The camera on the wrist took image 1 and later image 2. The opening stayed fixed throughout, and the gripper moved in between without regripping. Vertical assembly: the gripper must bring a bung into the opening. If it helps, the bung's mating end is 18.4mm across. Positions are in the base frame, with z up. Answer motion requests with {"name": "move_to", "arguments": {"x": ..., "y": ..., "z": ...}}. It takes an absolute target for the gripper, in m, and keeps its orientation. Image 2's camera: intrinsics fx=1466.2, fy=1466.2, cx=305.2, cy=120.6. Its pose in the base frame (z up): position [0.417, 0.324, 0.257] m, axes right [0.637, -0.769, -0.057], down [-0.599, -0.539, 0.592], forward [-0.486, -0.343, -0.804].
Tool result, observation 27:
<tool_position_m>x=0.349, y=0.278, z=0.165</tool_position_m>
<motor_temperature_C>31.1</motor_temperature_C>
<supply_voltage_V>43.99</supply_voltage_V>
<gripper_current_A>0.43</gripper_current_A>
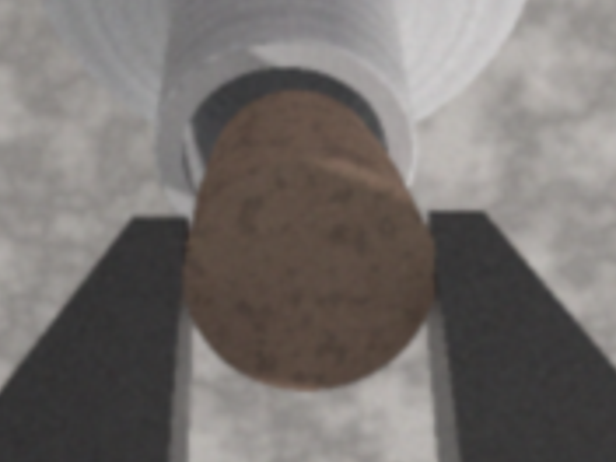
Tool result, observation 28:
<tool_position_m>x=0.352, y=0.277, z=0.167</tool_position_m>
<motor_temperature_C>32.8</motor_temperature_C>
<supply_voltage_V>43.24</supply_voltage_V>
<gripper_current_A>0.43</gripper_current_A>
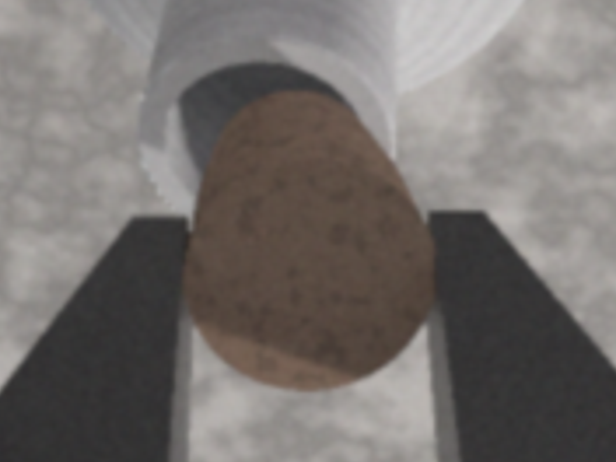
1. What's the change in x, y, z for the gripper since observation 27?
x=0.003, y=-0.001, z=0.002
